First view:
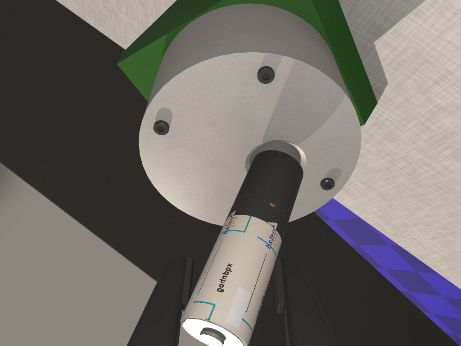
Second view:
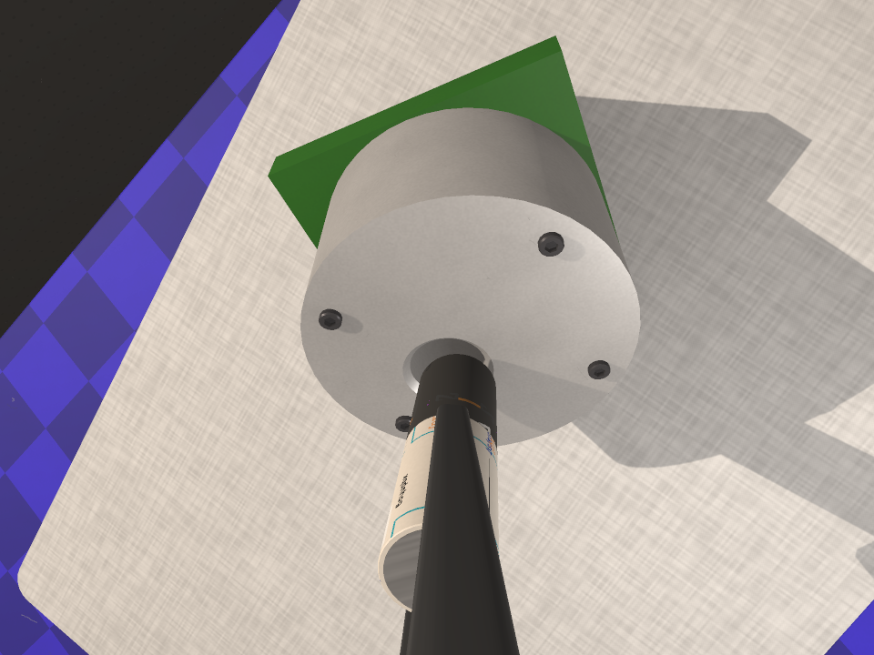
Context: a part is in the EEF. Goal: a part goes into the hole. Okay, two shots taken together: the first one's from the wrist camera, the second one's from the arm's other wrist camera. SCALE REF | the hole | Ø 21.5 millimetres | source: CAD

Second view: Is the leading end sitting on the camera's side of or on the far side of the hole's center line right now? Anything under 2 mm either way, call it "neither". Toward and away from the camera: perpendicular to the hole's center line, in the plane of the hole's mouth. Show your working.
The second view: leading end at (457, 388), hole at (448, 371)
The first view: leading end at (277, 169), hole at (275, 164)
Let g be the gap along the axis, d the offset away from the second view's camera, and s the offset to the right in the second view
s ≈ 2.6 mm
In the second view it looks 4.6 mm out along the axis: 0.71 g + 0.7 d - 0.01 s = 4.6
In the first view it looks 0.6 mm across the axis (right is positive): 1.0 d + 0.03 s = 0.6
Solving: g = 6.0 mm, d = 0.5 mm
So: neither

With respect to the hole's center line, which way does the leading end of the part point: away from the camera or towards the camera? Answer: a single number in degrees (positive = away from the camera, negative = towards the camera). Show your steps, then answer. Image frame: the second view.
If it were straight, the part would be seen about 47° from end-on
It's seen about 27° from end-on
Its back end leans 47 - 27 = 20° towards the camera, so its leading end points away from the camera
So: 20
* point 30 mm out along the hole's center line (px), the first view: (281, 218)
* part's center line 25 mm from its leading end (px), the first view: (259, 216)
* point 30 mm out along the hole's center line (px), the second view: (448, 459)
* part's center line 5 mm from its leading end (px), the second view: (456, 397)
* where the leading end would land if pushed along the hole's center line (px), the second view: (457, 372)
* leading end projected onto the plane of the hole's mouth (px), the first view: (276, 159)

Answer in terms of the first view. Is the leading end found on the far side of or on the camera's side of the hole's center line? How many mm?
camera's side, 2.5 mm

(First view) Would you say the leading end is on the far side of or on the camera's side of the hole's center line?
camera's side
